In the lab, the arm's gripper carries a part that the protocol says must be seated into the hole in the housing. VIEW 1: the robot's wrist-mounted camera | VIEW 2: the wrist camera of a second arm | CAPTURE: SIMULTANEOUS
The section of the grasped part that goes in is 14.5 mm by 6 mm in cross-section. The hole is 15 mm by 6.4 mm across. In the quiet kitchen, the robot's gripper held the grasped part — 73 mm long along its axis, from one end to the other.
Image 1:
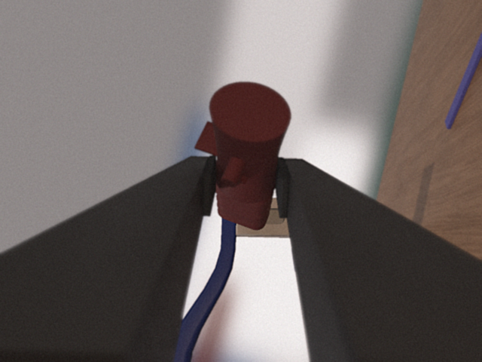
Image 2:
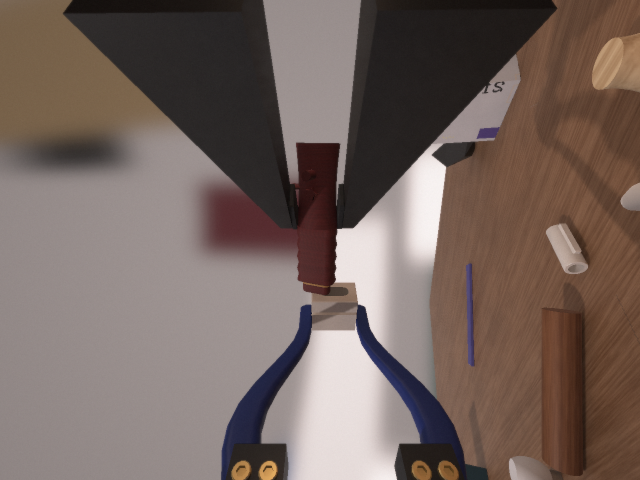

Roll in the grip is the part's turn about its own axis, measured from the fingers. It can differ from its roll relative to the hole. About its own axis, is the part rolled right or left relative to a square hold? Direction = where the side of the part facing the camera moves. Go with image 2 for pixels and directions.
left

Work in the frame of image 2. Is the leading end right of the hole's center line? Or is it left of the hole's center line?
left

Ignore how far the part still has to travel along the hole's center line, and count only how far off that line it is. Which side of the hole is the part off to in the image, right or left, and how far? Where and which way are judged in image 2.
Left, 9 mm

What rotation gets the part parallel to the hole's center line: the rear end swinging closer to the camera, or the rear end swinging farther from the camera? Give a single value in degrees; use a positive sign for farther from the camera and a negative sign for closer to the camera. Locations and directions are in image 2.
-14.9

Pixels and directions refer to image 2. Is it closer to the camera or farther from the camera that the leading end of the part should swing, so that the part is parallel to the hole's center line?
farther

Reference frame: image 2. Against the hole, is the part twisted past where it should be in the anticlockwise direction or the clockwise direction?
clockwise

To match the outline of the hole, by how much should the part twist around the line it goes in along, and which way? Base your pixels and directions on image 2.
Anticlockwise, 19.7°.

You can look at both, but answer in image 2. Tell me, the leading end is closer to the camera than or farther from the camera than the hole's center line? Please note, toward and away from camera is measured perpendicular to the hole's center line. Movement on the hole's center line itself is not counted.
closer

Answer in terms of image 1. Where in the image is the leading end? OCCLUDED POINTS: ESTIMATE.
[242, 217]

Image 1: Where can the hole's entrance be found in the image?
[266, 216]

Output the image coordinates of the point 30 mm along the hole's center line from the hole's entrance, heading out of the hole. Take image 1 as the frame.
[271, 207]

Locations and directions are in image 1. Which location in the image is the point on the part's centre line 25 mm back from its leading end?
[244, 191]

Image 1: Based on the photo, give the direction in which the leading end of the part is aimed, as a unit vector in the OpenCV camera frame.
[-0.02, 0.43, 0.90]

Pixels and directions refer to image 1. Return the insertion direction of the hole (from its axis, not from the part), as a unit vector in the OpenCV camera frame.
[0.00, 0.19, 0.98]

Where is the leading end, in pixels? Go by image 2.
[316, 290]

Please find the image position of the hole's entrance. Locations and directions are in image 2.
[334, 291]

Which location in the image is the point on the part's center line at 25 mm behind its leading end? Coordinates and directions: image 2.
[316, 245]

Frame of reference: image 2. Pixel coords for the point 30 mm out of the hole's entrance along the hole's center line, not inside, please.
[335, 244]

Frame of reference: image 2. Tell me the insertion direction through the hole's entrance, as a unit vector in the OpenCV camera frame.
[0.00, 0.83, 0.55]

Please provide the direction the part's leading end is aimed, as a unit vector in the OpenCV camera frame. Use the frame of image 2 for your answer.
[-0.01, 0.95, 0.32]

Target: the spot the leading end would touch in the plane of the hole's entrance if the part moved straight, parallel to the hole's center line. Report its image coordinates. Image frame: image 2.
[316, 292]

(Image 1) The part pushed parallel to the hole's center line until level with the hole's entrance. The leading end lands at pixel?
[242, 217]

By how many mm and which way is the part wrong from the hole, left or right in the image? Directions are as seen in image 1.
9 mm left

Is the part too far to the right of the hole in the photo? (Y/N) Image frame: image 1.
N
